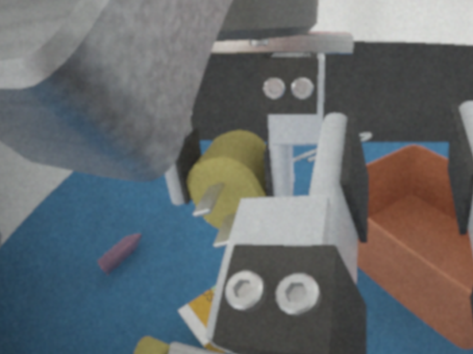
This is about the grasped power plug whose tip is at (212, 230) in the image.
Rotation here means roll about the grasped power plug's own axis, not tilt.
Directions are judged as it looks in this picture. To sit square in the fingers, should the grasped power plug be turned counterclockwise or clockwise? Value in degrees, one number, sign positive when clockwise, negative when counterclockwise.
20
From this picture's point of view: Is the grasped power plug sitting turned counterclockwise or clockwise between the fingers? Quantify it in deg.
counterclockwise, 20°
